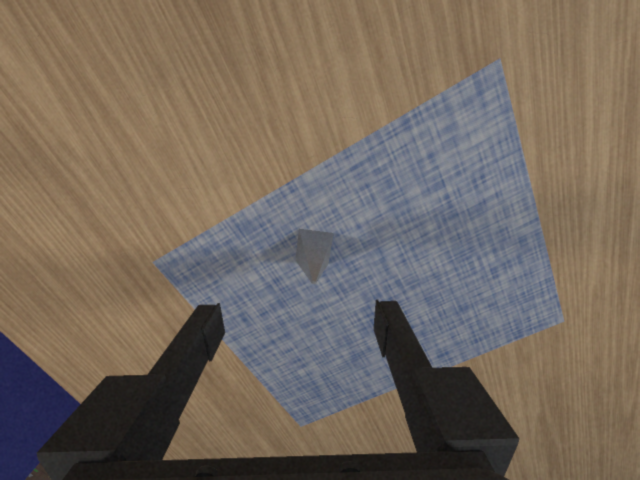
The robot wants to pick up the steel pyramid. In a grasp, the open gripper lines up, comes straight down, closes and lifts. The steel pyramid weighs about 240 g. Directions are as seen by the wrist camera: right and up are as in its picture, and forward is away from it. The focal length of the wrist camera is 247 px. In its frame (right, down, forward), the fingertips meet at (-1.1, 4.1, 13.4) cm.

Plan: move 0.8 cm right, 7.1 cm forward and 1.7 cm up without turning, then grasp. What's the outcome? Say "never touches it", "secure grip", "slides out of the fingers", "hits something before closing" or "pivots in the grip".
secure grip

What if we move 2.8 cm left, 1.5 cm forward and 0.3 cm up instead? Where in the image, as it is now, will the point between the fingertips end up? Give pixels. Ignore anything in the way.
(254, 304)

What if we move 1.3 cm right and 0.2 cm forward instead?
(322, 315)

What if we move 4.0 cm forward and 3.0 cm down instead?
(303, 341)

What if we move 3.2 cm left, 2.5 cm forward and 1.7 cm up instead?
(252, 277)

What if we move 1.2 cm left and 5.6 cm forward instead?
(289, 293)

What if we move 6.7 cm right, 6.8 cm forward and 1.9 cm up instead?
(388, 267)

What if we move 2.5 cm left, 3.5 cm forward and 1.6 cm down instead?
(266, 324)
